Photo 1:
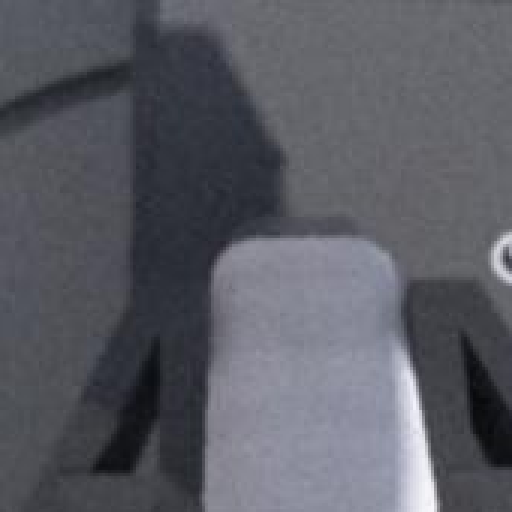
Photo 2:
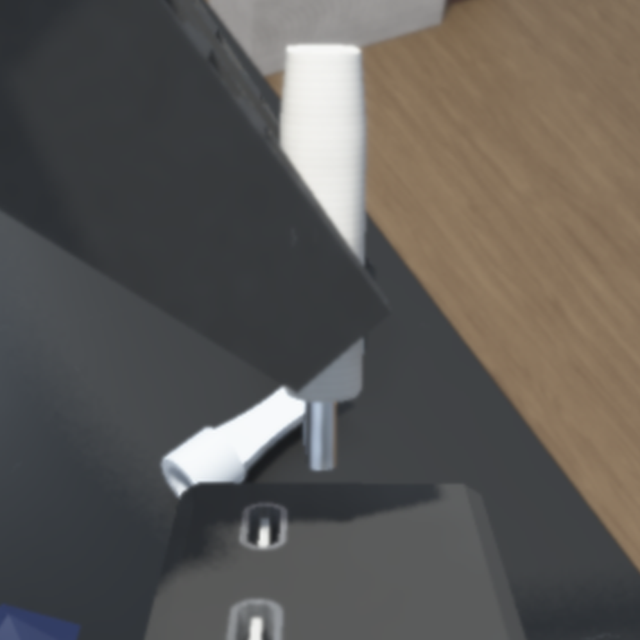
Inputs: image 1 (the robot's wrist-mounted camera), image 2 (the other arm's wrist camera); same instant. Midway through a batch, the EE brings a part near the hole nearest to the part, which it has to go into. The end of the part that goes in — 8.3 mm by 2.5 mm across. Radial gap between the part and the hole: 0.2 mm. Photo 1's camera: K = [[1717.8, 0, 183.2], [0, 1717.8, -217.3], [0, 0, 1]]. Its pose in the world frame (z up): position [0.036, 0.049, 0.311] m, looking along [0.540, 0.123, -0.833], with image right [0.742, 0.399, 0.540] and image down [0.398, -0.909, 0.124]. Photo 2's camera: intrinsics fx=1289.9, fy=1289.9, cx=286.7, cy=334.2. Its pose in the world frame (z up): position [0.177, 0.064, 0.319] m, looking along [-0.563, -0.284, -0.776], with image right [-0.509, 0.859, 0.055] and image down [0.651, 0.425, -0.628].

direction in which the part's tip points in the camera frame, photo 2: [0.00, 0.96, 0.28]
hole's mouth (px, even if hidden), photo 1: (295, 250)
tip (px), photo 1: (300, 232)
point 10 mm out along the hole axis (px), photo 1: (299, 322)
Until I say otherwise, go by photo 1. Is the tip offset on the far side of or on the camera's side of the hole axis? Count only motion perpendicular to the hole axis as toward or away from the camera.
camera's side
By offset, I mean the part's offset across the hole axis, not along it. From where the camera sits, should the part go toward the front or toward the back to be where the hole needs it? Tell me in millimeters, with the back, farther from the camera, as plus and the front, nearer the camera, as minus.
+5.0 mm
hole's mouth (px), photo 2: (264, 525)
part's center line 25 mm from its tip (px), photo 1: (315, 448)
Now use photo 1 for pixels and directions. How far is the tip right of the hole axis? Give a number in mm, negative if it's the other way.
0.4
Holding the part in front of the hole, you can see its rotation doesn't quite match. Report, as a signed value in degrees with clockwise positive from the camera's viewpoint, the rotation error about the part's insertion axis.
-3 degrees
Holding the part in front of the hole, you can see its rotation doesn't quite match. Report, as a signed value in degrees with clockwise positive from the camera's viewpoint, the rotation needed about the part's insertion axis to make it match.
+3 degrees
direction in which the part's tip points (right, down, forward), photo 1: [0.03, -0.21, 0.98]
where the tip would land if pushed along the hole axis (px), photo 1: (296, 186)
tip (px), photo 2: (319, 455)
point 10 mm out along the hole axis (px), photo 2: (263, 423)
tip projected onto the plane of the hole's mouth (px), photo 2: (318, 526)
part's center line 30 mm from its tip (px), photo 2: (322, 121)
